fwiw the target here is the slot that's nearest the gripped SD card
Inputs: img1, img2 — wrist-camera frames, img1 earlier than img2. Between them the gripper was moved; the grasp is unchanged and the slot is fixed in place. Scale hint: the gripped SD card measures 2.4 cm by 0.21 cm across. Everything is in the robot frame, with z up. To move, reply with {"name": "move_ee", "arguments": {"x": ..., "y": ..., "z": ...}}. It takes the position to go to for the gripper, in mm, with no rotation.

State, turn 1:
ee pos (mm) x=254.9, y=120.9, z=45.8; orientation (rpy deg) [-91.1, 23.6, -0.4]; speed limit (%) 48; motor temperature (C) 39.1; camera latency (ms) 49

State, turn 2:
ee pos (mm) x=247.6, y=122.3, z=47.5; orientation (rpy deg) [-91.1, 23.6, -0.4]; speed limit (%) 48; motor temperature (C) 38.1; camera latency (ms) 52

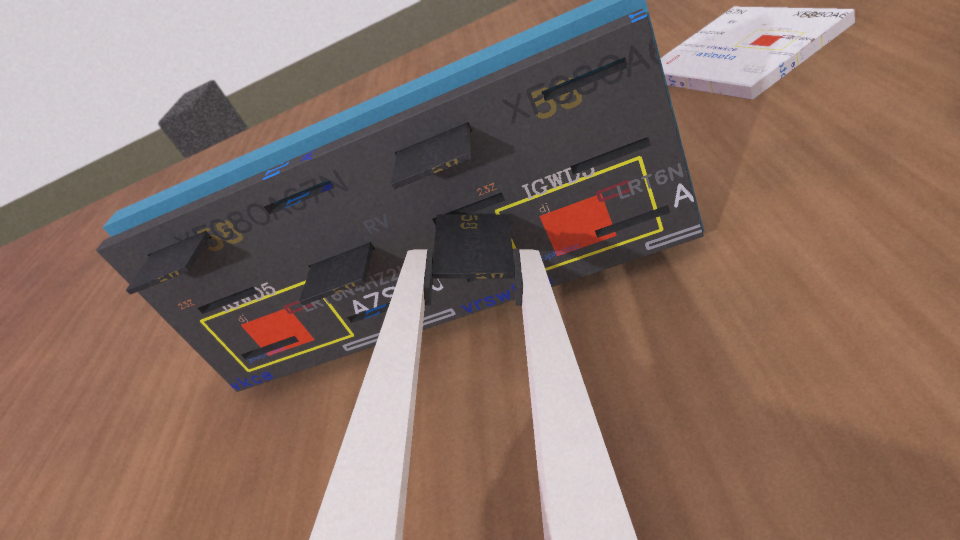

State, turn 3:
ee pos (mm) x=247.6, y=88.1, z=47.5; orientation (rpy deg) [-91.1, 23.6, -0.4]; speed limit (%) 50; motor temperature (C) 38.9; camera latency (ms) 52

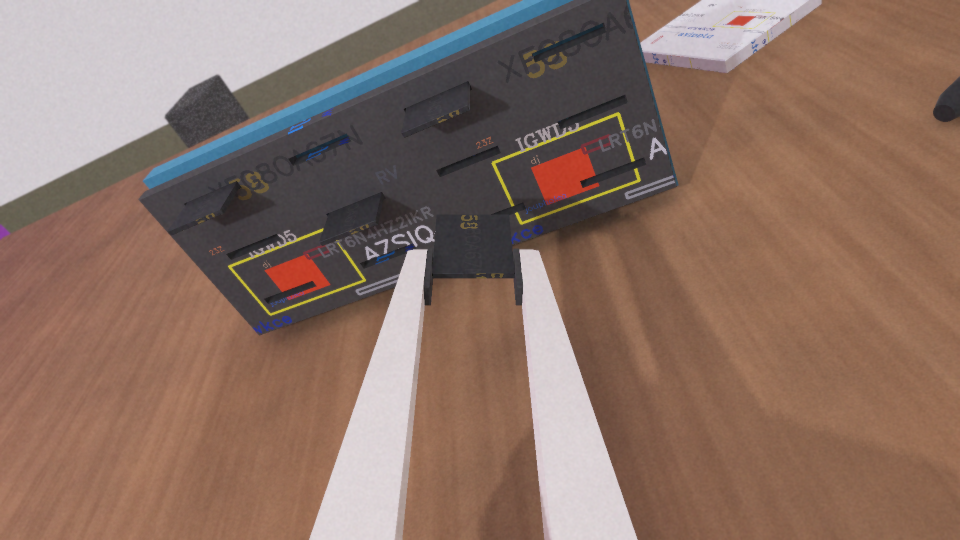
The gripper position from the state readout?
x=247.6, y=88.1, z=47.5

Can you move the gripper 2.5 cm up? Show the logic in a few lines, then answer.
Now at x=247.6, y=88.1, z=47.5
Move by x=0.0, y=0.0, z=25.0
x: 247.6 + 0.0 = 247.6
y: 88.1 + 0.0 = 88.1
z: 47.5 + 25.0 = 72.5
Answer: {"name": "move_ee", "arguments": {"x": 247.6, "y": 88.1, "z": 72.5}}

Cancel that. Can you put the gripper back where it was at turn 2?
{"name": "move_ee", "arguments": {"x": 247.6, "y": 122.3, "z": 47.5}}
